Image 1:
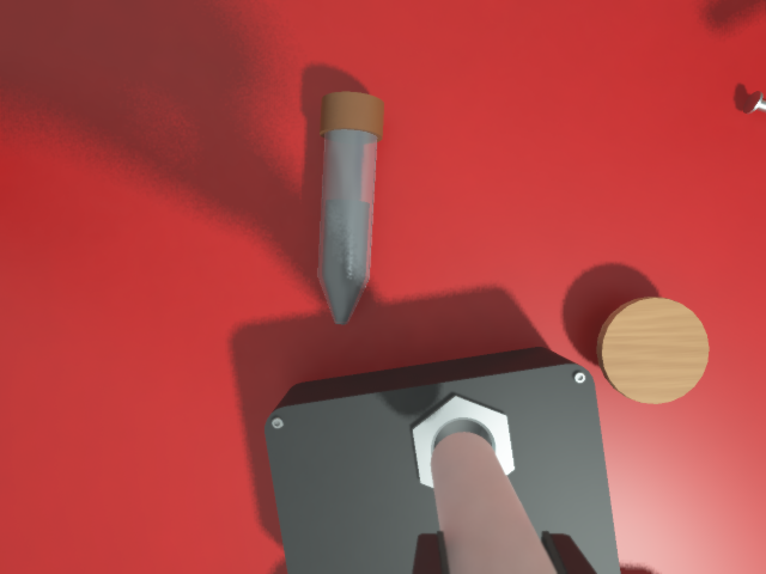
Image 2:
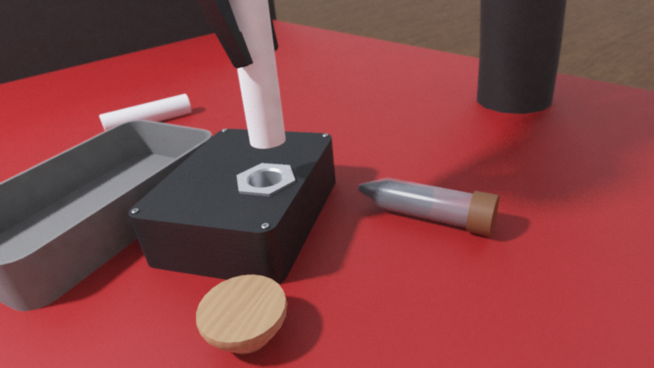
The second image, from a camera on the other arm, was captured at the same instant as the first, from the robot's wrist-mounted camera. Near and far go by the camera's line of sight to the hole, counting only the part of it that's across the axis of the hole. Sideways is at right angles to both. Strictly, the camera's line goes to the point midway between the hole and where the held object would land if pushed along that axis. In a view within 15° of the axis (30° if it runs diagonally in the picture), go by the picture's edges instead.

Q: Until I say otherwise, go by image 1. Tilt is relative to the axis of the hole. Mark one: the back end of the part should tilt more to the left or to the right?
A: right
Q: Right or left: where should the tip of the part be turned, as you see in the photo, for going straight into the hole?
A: left
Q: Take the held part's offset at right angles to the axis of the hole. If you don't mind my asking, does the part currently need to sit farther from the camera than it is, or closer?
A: farther
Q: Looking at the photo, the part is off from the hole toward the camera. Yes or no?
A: Yes
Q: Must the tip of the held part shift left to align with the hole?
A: no
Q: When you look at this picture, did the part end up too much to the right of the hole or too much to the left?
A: left
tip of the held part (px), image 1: (463, 464)
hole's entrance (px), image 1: (463, 449)
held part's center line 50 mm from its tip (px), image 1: (492, 554)
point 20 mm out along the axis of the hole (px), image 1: (473, 471)
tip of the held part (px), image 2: (268, 140)
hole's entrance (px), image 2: (265, 177)
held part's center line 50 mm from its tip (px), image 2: (255, 57)
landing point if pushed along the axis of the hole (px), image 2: (273, 175)
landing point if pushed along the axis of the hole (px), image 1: (453, 438)
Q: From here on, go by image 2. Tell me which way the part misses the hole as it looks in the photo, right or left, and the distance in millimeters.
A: Right, 5.5 millimeters
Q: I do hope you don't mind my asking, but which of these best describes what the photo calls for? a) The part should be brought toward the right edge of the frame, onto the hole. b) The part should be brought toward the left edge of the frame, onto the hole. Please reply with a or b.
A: b
